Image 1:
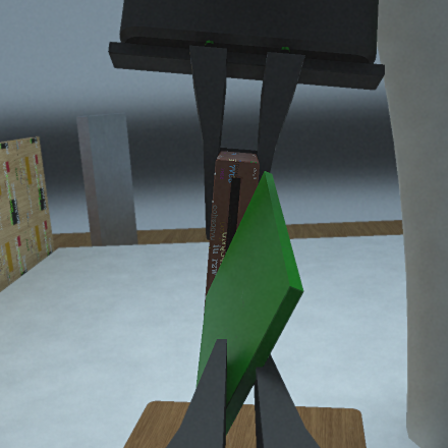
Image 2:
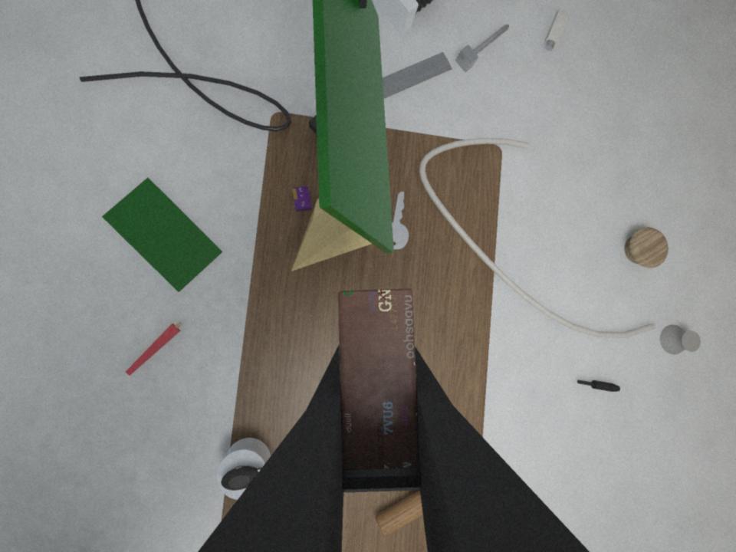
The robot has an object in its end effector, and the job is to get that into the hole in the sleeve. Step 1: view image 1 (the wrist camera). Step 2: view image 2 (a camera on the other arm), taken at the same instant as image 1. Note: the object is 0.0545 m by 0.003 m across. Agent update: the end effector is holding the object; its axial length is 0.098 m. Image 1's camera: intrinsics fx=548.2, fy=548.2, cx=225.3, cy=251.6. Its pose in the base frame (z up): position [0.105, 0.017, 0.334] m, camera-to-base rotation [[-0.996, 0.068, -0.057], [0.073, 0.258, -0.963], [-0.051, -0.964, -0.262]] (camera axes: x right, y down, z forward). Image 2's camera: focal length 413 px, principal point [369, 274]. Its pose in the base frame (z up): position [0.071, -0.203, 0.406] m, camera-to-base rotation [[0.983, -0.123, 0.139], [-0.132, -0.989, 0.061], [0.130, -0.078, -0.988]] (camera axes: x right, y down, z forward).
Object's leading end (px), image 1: [237, 237]
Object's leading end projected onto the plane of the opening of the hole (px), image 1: [237, 227]
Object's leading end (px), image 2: [364, 234]
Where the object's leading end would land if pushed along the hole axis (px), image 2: [366, 292]

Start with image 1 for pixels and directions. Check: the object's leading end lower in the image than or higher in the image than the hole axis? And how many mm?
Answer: 7 mm higher
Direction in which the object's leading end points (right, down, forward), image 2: [0.05, 0.98, -0.18]
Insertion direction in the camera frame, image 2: [0.03, 1.00, -0.07]
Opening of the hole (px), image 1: [230, 245]
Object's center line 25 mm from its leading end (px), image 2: [360, 157]

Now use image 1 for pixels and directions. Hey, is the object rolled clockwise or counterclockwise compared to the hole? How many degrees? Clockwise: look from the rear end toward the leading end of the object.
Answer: 19° clockwise

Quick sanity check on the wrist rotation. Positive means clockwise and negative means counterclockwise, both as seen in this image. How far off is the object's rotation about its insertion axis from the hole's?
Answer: 19°

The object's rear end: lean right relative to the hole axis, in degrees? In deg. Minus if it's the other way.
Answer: 1
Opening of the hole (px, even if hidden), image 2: [373, 292]
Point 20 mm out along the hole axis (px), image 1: [229, 258]

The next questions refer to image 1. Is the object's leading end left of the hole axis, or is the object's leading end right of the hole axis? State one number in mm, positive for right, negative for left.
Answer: 3

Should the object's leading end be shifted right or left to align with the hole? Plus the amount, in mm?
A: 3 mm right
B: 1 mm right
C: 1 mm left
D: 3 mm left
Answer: D
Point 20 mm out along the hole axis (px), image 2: [371, 229]

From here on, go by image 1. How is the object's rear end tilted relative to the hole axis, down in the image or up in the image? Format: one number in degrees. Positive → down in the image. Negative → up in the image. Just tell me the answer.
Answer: 7

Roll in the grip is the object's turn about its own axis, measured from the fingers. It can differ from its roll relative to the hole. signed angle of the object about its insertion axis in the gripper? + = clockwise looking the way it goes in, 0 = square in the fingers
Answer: +24°

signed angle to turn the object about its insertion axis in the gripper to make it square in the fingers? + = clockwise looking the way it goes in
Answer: -24°
